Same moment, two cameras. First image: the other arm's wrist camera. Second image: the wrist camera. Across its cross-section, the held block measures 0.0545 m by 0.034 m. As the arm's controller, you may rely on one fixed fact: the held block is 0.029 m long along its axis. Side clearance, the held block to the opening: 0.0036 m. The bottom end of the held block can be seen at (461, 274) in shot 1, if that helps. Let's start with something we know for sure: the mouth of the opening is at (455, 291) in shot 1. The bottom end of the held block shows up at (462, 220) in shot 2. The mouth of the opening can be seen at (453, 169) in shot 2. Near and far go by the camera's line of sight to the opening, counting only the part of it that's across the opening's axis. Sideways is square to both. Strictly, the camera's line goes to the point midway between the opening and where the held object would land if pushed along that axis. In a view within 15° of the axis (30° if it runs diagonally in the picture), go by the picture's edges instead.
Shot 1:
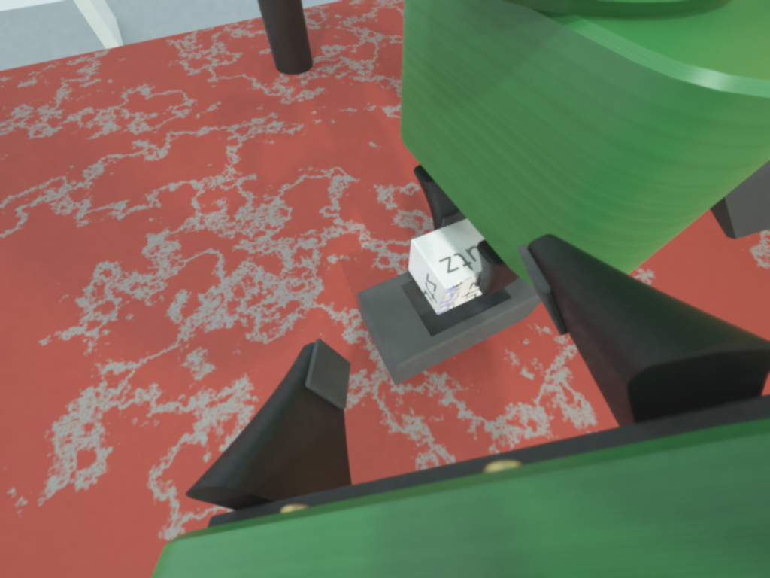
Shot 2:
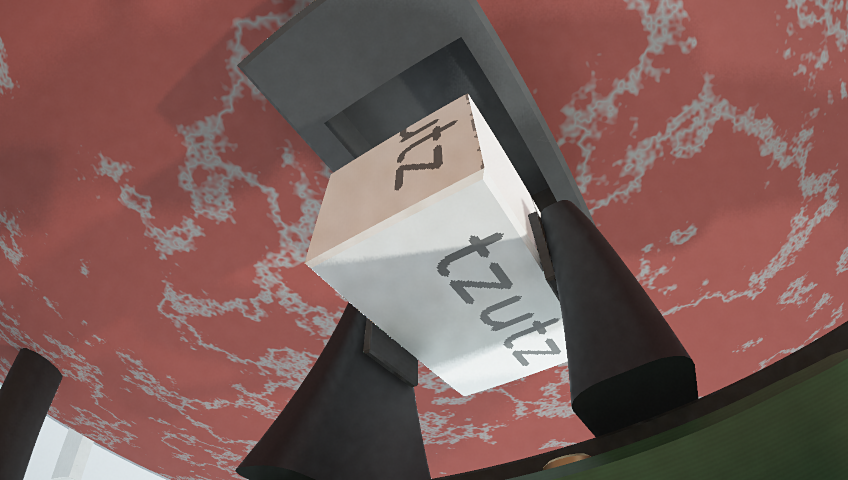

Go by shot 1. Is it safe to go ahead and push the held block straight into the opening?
Yes. It's lined up and straight, so push it straight in.

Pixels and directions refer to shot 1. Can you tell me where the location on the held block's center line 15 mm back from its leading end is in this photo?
(466, 259)

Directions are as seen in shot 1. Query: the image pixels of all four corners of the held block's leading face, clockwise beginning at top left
(410, 270), (481, 240), (513, 278), (437, 313)

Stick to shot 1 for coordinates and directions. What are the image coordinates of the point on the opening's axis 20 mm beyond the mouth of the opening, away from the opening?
(461, 274)

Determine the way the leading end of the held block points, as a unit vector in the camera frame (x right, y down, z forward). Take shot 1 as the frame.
[0.00, 0.51, 0.86]

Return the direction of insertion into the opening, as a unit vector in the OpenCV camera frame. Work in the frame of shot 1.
[0.00, 0.51, 0.86]

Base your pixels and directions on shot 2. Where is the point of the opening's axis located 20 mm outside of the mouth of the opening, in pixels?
(458, 214)

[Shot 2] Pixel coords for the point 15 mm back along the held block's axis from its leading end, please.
(466, 265)

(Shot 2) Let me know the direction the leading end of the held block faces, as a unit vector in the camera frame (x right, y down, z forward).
[0.00, -0.66, 0.75]

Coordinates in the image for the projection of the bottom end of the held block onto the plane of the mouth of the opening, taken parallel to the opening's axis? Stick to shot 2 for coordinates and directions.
(456, 170)

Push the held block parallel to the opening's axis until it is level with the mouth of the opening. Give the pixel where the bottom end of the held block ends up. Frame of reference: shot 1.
(454, 292)

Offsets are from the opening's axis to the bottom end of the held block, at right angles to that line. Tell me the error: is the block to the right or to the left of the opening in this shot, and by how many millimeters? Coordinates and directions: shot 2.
To the right, 0.7 millimeters

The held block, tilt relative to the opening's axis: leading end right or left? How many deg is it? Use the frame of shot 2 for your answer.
0 deg
